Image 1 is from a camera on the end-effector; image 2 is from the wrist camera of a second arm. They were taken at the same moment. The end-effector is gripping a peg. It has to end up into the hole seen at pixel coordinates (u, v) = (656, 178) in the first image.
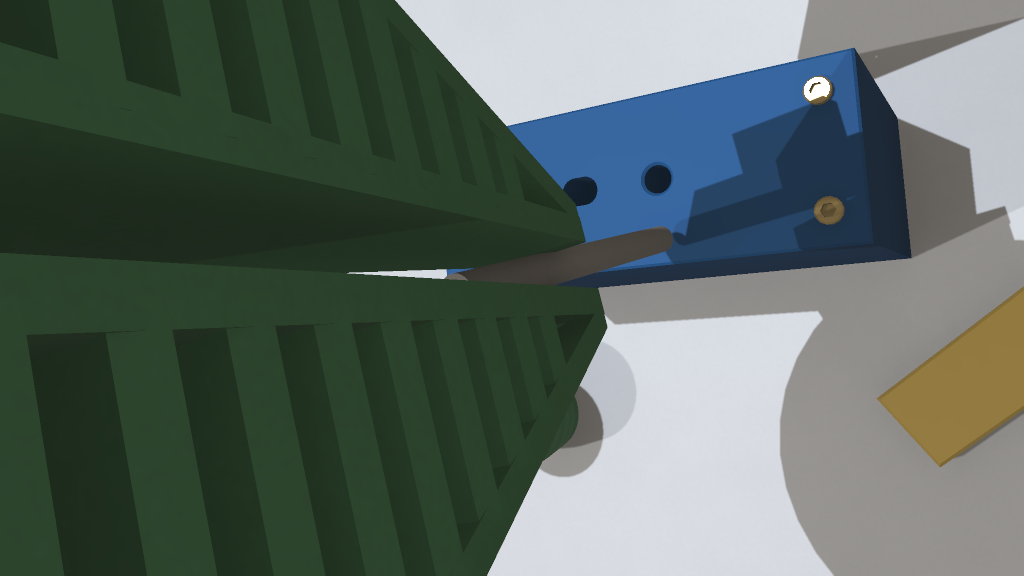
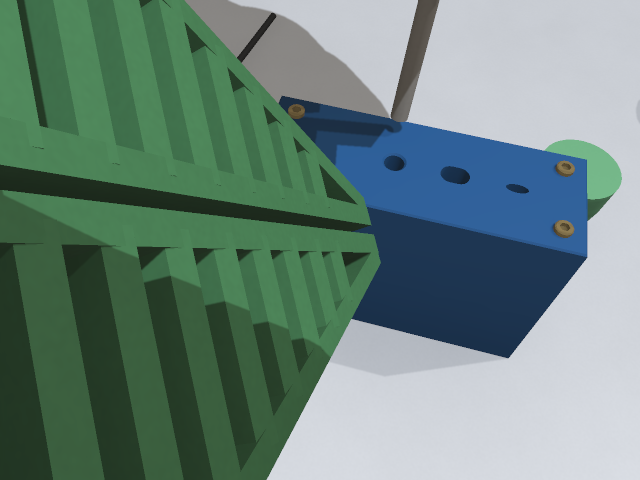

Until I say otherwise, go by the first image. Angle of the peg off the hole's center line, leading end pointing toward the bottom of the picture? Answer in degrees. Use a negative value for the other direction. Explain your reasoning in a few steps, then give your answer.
Leading end at (660, 239)
30 mm back along its center line: (571, 262)
If it were straight, that would be at (574, 225)
The difference has a component of 37.1 px toward the bottom of the picture
At about 7.71 px/mm, that's 37.1 / 7.71 = 4.8 mm
Its tail end leans asin(4.8 / 30) = 9° that way, so its leading end points toward the top of the picture
Final answer: -9
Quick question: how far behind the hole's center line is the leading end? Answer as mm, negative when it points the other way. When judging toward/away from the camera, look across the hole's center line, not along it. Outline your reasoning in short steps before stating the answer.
The first image: leading end at (660, 239), hole at (656, 178)
The second image: leading end at (399, 116), hole at (394, 161)
Let g be the gap along the axis, d the offset away from the first image's camera, and s the offset downward in the first image
s ≈ 9.4 mm
In the first image it looks -3.8 mm out along the axis: 0.39 g + 0.92 d - 0.08 s = -3.8
In the second image it looks 10.7 mm out along the axis: 0.68 g - 0.28 d + 0.68 s = 10.7
Solving: g = 4.2 mm, d = -5.1 mm
Final answer: -5.1
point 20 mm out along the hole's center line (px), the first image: (605, 161)
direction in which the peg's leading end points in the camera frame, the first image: [0.53, -0.14, 0.83]
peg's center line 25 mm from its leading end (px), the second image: (424, 18)
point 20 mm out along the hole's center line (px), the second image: (408, 97)
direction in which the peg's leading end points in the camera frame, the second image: [-0.11, 0.68, 0.73]
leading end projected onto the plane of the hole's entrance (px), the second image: (396, 129)
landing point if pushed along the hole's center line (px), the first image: (670, 240)
